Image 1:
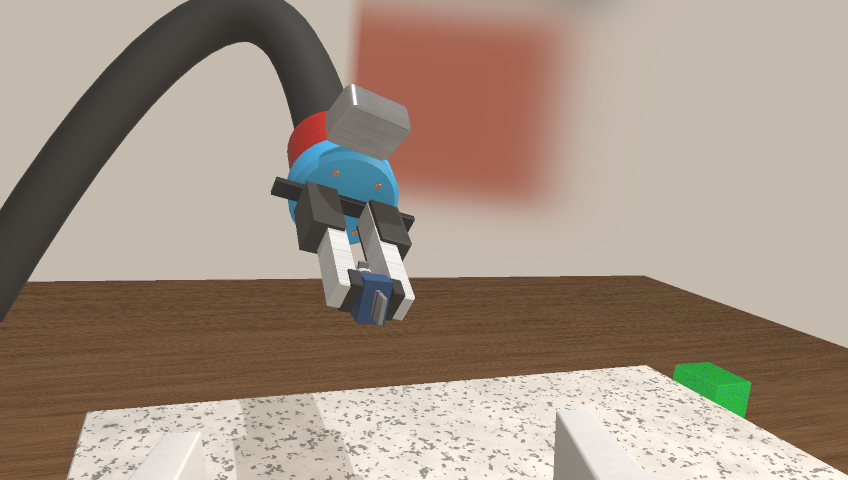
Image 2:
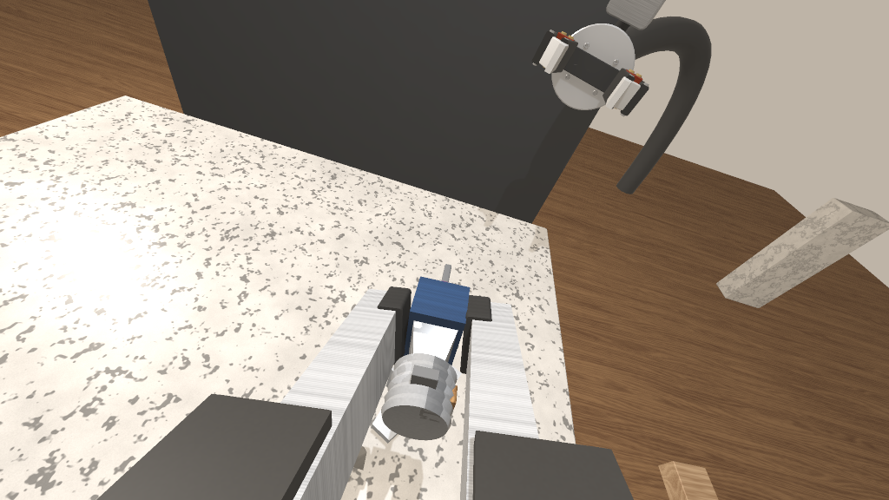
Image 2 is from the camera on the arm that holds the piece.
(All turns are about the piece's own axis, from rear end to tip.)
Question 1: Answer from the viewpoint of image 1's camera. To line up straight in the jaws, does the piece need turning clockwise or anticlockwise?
Clockwise
